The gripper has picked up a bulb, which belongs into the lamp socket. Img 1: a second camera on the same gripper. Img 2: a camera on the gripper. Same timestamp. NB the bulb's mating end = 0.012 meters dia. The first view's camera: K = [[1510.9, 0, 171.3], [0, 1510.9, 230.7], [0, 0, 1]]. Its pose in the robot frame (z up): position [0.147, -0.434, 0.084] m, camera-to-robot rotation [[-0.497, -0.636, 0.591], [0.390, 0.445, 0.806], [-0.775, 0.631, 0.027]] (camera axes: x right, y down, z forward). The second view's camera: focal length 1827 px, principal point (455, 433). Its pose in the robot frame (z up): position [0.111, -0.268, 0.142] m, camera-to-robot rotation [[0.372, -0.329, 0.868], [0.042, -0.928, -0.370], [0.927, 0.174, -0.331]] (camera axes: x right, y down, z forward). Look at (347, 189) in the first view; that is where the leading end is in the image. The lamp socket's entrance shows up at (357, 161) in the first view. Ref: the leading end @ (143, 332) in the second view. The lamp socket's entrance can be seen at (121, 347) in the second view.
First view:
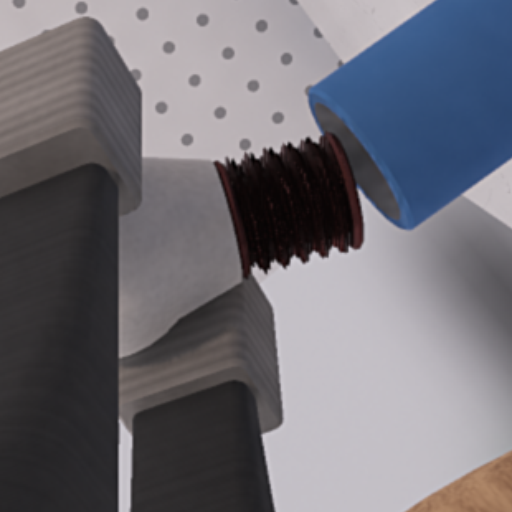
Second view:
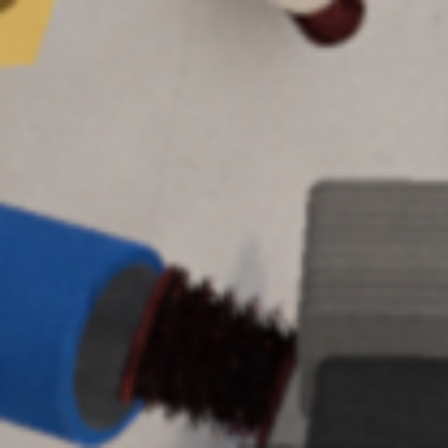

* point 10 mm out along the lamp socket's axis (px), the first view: (271, 222)
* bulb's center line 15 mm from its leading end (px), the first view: (194, 228)
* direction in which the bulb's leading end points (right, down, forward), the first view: [0.97, -0.24, 0.06]
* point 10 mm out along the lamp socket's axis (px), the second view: (235, 382)
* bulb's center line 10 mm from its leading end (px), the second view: (266, 378)
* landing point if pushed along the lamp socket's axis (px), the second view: (119, 325)
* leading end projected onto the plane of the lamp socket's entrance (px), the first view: (364, 177)
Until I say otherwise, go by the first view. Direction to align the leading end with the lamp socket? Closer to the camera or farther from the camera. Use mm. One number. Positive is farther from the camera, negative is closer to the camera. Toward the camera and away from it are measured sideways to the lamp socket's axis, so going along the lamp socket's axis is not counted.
-1.4
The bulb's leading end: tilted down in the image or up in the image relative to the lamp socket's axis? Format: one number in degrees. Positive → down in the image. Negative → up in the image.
21
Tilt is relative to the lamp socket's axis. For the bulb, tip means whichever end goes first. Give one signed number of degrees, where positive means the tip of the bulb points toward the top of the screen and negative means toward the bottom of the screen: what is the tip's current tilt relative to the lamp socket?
-21
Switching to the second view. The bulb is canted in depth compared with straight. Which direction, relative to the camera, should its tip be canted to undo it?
Away from the camera
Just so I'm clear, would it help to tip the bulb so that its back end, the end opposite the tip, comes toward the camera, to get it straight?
Yes
